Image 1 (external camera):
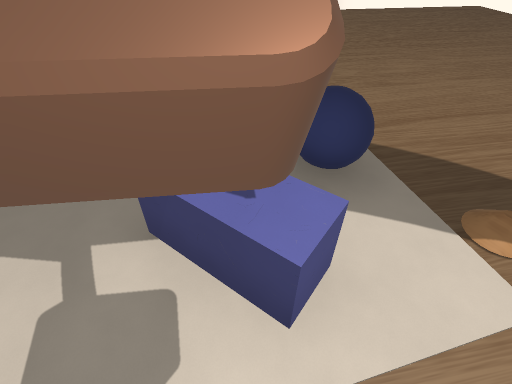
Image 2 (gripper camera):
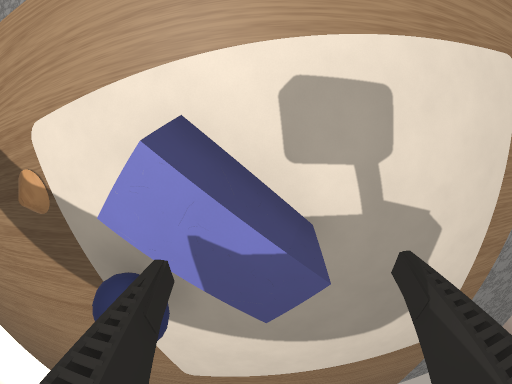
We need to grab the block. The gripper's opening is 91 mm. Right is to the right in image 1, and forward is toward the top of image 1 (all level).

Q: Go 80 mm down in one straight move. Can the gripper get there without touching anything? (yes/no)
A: no
